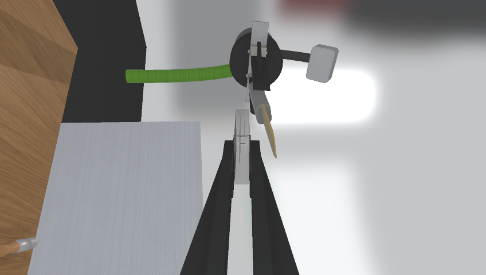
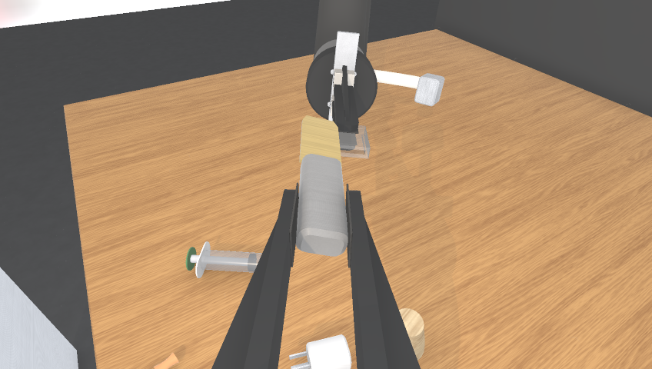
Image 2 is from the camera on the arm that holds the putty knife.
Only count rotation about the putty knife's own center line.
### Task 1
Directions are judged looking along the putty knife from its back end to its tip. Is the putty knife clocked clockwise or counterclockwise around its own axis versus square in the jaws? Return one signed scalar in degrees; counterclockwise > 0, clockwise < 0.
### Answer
-14

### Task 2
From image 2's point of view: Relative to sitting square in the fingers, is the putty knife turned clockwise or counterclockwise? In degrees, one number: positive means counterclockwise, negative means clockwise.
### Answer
-14

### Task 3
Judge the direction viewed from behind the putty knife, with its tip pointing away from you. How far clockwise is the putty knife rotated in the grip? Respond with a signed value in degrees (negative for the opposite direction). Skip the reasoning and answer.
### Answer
14
